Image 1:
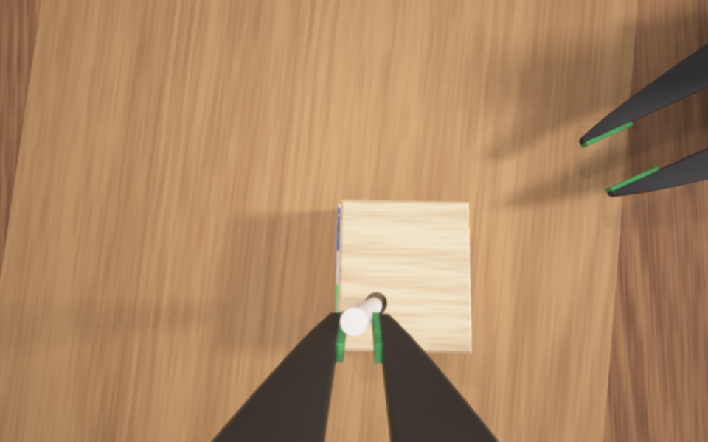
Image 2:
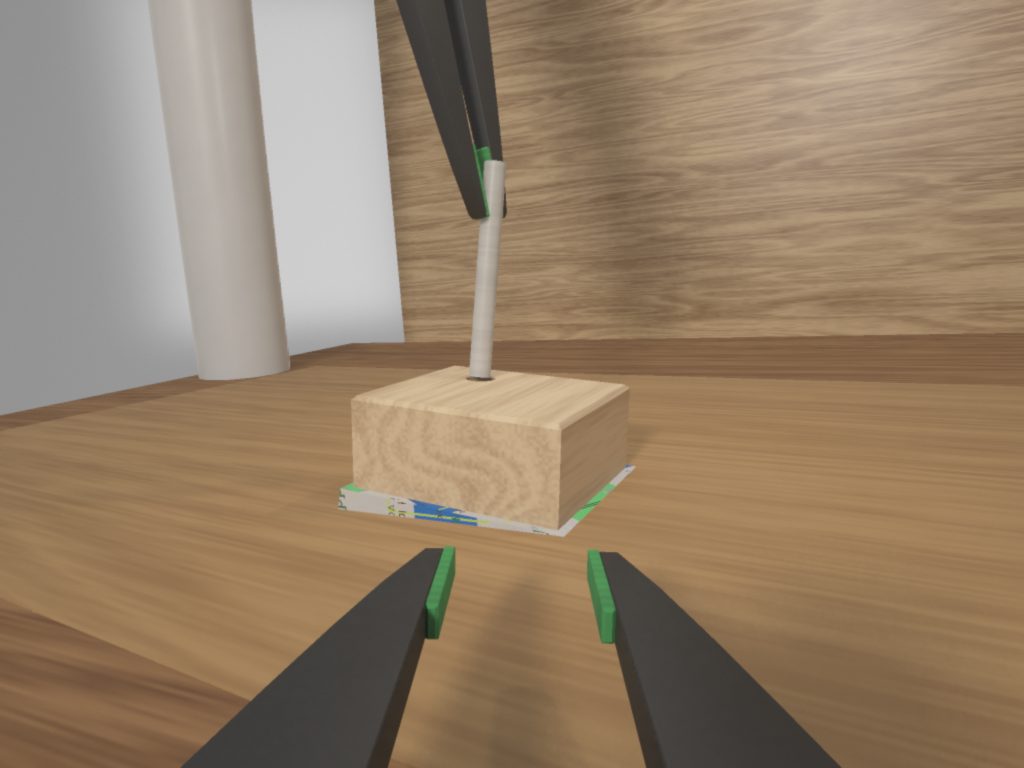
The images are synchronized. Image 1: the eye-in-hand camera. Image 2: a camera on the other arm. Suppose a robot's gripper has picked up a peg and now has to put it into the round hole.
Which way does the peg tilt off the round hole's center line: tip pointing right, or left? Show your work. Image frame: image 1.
Tip at [373, 305]
50 mm back along its center line: [362, 315]
If it were straight, that would be at [379, 318]
The difference has a component of 17.1 px left
At about 3.16 px/mm, that's 17.1 / 3.16 = 5.4 mm
Its rear end leans asin(5.4 / 50) = 6° that way, so its tip points right
So: right
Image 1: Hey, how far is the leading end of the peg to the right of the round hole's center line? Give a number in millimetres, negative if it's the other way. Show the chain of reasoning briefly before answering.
Tip at [373, 305], round hole at [376, 303]
Gap along the axis ≈ 0.5 mm
Pushed straight in, it lands at [373, 305]
Its miss has a component of 2.3 px left
Scale that way ≈ 2.25 px/mm
Offset = 2.3 / 2.25 = 1.0 mm
So: -1.0
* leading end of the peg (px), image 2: [479, 375]
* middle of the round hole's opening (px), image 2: [480, 378]
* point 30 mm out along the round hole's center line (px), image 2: [481, 289]
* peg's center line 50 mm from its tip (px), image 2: [490, 226]
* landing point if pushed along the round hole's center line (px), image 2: [479, 377]
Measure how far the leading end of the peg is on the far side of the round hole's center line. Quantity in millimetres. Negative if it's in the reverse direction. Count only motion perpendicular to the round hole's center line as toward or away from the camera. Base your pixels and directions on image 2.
1.4
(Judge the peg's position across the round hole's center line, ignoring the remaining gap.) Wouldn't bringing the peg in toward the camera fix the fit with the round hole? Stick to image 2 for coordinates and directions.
Yes
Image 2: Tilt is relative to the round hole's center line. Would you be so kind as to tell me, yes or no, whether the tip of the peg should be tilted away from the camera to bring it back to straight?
Yes
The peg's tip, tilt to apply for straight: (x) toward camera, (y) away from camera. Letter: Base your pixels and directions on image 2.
y
